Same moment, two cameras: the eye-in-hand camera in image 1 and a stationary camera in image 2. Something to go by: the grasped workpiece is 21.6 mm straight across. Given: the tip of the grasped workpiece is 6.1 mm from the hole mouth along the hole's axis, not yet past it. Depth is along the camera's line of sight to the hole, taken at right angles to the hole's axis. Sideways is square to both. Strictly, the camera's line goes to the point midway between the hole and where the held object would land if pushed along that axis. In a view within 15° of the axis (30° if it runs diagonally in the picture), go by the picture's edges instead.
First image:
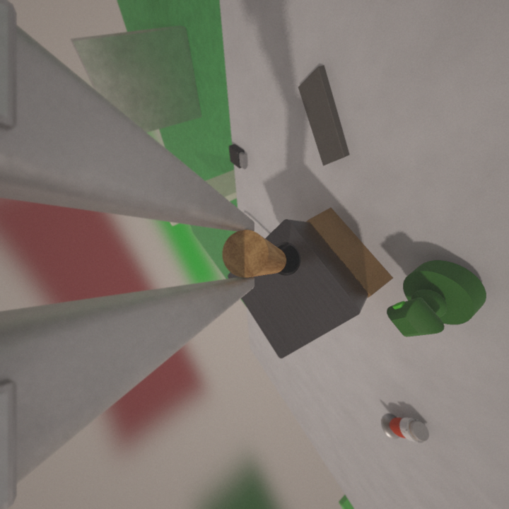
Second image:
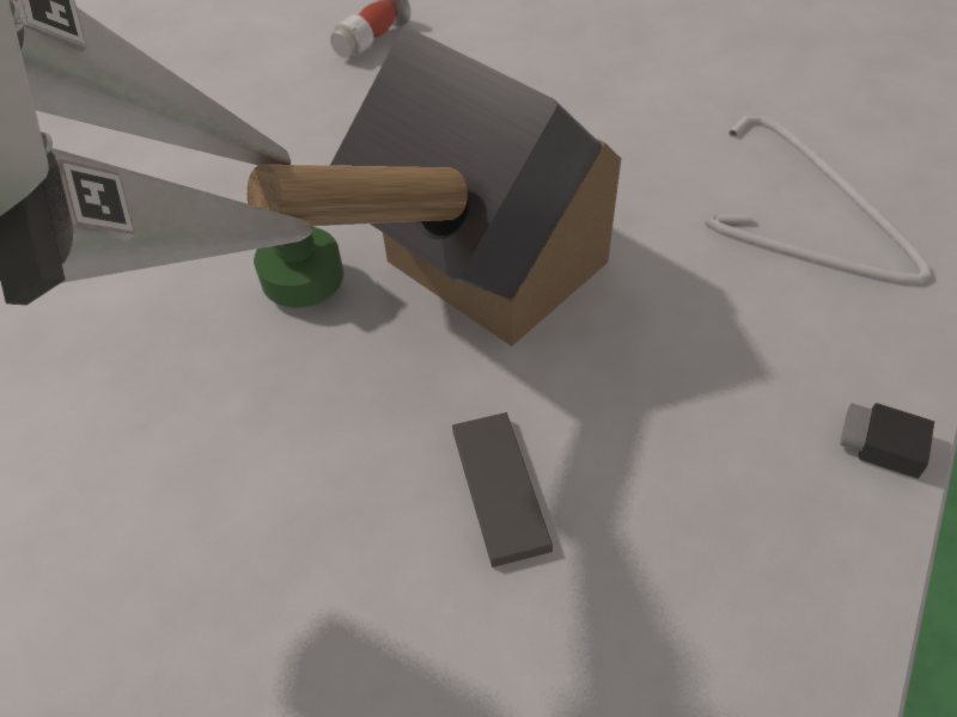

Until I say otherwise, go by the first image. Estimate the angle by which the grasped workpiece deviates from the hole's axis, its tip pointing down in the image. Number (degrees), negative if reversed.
3.6

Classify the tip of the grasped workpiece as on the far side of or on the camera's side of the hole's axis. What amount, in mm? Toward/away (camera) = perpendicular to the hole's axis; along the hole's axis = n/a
7.7 mm to the far side

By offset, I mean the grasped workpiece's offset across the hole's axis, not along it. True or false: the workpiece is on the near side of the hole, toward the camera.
False

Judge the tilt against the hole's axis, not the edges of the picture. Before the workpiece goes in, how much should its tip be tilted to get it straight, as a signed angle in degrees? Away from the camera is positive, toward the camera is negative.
-20.6°

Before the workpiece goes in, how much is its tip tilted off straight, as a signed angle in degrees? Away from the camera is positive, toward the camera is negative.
+20.6°

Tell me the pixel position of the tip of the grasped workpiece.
(273, 260)

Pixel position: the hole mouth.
(284, 258)

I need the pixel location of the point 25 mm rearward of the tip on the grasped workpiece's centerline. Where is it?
(268, 259)

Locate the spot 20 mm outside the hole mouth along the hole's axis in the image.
(273, 261)

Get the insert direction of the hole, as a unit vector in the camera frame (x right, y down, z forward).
[0.53, -0.08, 0.84]

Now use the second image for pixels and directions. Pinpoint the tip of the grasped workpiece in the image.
(448, 193)

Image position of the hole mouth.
(441, 207)

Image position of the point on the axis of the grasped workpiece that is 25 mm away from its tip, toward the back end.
(404, 194)

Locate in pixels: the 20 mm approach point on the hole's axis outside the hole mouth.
(416, 194)

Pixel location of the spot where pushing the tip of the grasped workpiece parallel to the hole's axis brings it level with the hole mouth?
(455, 197)

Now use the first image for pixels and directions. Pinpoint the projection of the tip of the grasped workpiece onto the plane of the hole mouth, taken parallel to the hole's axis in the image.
(276, 259)

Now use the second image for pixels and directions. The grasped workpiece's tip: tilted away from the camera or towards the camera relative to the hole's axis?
Towards

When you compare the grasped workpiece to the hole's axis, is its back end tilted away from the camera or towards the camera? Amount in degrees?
7.3° away

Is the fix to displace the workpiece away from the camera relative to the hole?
Yes

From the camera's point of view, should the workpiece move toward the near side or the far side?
Toward the far side.
